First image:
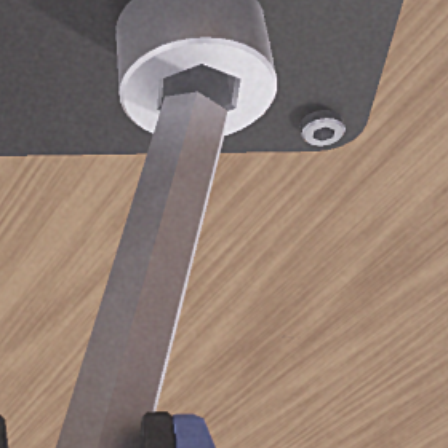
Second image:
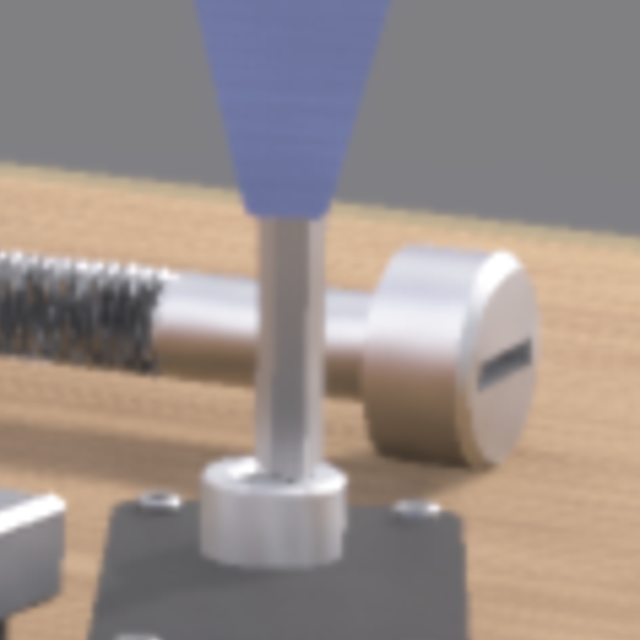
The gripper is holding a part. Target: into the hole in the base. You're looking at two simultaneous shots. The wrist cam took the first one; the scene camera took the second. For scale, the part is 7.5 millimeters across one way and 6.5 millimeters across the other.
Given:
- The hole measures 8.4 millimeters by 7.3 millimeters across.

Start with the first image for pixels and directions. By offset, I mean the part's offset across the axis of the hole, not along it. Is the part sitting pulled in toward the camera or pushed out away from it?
Pushed out away from the camera, 1.6 mm.

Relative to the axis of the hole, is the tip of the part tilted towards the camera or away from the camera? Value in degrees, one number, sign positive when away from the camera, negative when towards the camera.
+3

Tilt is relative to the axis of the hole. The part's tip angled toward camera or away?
away

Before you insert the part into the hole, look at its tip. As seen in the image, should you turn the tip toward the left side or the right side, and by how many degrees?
The left side, 17 degrees
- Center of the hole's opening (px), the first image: (198, 94)
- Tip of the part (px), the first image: (195, 112)
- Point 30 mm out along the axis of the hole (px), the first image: (234, 377)
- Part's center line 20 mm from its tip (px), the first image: (149, 279)
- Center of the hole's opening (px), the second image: (273, 473)
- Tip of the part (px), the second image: (288, 465)
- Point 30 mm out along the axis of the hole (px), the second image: (280, 214)
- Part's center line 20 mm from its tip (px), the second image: (291, 313)
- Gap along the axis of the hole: 1.0 mm
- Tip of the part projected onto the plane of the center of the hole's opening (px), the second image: (287, 474)
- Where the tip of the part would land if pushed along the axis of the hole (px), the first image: (194, 104)
